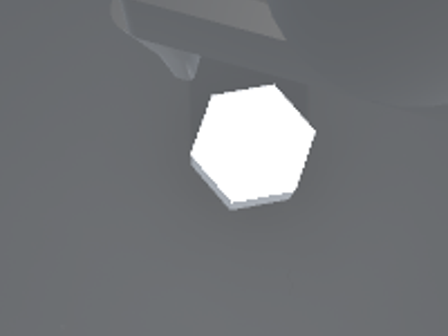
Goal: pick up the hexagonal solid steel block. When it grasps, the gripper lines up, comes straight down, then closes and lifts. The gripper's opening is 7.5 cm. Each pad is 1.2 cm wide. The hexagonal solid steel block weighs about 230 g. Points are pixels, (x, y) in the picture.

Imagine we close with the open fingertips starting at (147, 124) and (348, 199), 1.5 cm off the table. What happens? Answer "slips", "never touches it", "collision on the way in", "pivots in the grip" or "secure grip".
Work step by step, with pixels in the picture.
Way in: clear.
The fingers overlap it by 0.9 cm from their tips.
Width at the pads: 3.7 cm
Once gripped, the pads press on it head-on.
Weight: about 230 g
Center of mass: (251, 148), 0.6 cm horizontally from the middle of where it's gripped
The pads can hold that.
Answer: secure grip
